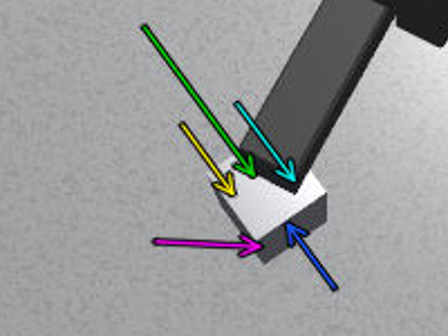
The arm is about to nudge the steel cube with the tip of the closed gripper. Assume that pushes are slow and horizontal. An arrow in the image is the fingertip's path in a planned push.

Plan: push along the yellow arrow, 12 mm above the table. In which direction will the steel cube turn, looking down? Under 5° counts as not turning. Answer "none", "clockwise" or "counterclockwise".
counterclockwise
